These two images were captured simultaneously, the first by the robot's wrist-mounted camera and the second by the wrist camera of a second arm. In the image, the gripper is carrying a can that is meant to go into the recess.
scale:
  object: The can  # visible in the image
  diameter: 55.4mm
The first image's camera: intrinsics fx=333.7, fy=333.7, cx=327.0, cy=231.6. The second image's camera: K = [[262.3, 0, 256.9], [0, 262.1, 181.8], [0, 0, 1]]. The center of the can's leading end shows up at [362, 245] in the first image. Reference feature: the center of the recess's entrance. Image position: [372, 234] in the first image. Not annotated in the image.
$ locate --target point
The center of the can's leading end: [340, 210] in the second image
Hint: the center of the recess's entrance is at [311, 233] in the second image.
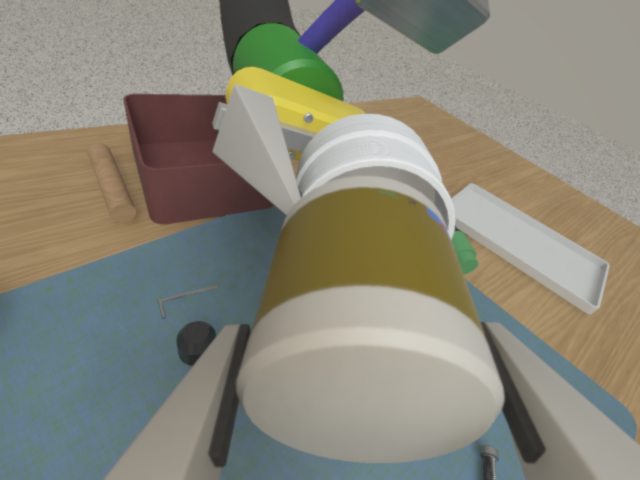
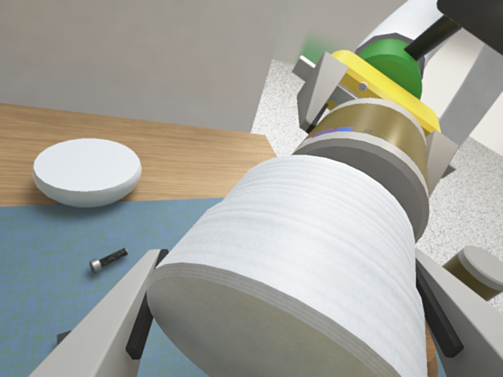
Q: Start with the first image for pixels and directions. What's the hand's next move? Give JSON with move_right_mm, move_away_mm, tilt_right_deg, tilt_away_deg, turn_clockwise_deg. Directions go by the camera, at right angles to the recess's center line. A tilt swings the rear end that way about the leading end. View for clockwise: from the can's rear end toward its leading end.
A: {"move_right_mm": 4.2, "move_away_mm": 6.3, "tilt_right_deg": 4, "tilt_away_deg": -1, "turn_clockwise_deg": 0}
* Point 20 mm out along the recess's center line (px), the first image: [378, 270]
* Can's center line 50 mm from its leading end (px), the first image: [364, 389]
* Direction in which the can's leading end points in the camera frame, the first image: [0.07, -0.61, 0.79]
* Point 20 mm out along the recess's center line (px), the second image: [324, 199]
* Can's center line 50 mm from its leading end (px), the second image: [362, 154]
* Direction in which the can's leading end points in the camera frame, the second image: [-0.46, 0.49, -0.74]
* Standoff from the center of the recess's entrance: 13.5 mm
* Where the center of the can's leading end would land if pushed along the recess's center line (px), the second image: [333, 235]
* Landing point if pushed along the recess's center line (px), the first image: [359, 223]

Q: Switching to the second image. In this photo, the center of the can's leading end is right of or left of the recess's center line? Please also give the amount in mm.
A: Right, 7.0 mm
